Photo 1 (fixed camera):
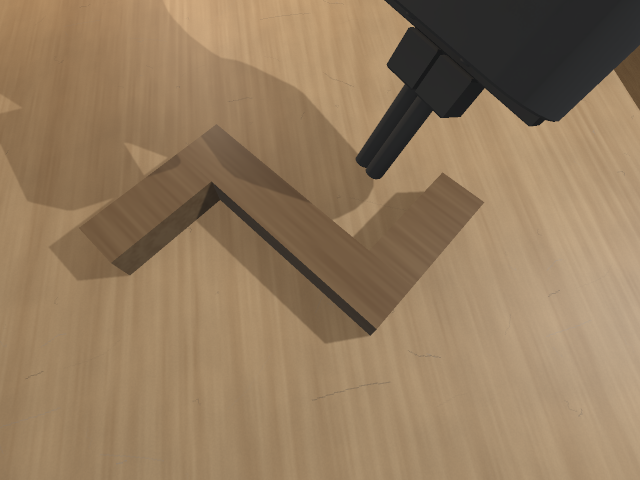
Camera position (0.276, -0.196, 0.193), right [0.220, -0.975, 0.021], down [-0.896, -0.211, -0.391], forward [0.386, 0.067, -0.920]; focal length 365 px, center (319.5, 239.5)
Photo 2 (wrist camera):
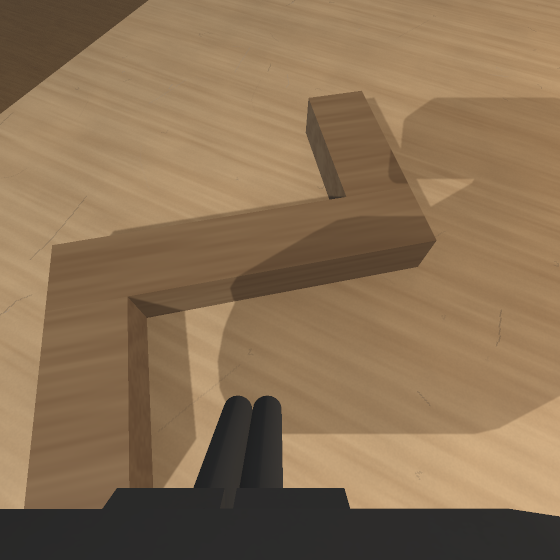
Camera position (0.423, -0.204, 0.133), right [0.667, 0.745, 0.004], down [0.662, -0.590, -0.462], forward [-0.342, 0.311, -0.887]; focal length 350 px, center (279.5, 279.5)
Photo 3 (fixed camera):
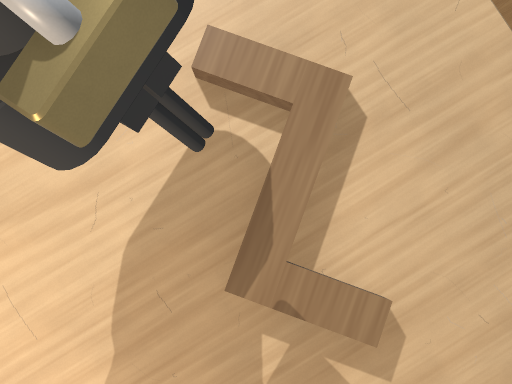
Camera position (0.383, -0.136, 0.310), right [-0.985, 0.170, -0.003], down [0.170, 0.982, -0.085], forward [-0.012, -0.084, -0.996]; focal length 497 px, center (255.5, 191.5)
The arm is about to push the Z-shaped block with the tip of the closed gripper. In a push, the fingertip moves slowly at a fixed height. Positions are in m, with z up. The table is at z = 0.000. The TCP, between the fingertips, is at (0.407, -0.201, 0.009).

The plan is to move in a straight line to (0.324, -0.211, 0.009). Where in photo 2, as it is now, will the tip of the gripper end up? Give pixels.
(101, 271)

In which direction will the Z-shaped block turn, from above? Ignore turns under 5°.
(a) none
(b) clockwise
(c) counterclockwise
b
